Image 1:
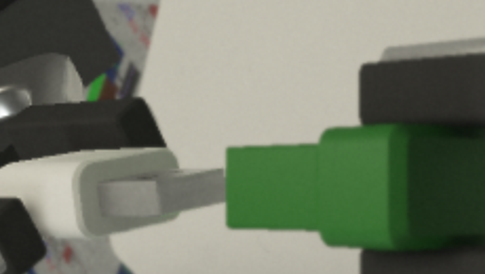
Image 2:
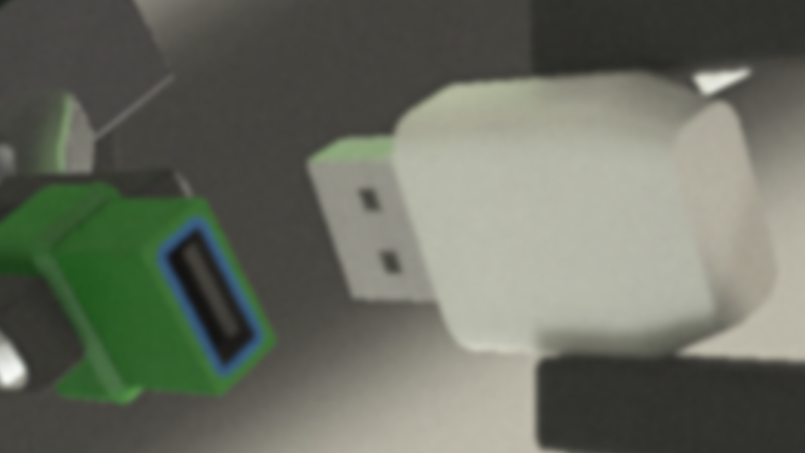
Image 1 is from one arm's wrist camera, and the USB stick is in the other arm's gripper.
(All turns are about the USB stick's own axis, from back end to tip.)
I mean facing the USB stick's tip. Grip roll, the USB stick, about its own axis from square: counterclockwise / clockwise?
clockwise
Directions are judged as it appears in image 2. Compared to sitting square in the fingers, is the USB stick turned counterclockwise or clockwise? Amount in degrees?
counterclockwise, 25°
